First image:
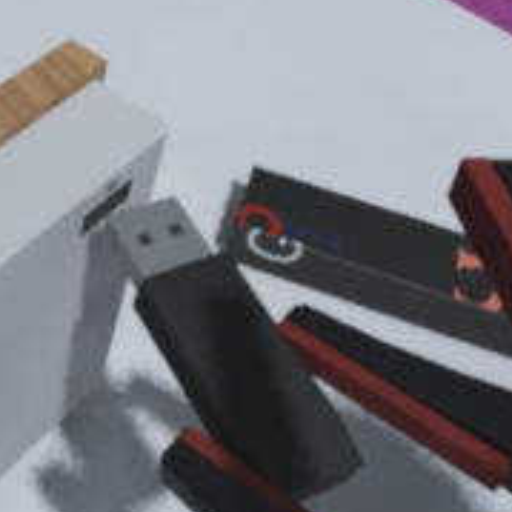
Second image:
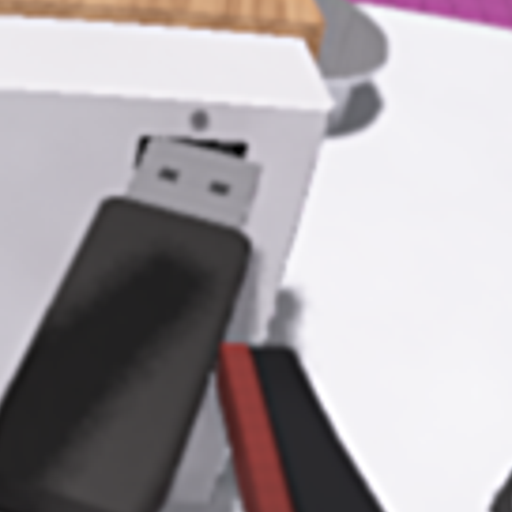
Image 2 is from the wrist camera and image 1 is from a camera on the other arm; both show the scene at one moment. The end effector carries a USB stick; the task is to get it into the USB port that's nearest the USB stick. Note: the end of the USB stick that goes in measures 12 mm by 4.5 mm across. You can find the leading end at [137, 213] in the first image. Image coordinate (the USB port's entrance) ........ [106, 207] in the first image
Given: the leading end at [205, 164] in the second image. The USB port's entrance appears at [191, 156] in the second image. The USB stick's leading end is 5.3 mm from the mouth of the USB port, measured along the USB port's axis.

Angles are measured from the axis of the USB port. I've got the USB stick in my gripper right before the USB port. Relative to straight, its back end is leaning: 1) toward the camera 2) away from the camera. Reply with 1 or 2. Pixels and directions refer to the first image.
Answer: 1
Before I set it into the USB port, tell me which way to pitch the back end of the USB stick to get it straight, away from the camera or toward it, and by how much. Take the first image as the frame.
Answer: Away from the camera by 10°
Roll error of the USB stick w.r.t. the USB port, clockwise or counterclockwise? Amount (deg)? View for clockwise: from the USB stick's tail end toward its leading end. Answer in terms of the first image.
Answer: 2° counterclockwise
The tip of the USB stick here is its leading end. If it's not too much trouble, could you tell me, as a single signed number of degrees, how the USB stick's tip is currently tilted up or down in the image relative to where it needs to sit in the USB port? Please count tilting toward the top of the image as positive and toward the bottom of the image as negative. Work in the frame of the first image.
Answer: +21°
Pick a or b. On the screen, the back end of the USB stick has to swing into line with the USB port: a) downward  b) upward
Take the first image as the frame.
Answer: b
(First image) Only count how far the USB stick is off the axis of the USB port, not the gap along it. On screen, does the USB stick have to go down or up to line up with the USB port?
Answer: Down
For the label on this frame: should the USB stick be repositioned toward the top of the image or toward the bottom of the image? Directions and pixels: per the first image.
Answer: Bottom
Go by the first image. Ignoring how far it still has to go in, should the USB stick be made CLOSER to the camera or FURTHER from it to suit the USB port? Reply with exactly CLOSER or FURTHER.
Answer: FURTHER
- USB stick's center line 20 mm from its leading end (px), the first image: [208, 323]
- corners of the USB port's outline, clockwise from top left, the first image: [83, 217], [132, 177], [127, 198], [79, 238]
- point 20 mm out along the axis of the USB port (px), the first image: [213, 282]
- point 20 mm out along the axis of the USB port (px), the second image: [220, 275]
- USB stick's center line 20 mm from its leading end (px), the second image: [151, 294]
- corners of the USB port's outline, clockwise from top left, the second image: [139, 135], [249, 142], [240, 177], [133, 171]
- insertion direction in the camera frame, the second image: [0.00, -0.66, 0.75]
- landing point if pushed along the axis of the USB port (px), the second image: [197, 136]
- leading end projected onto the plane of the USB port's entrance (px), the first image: [110, 194]
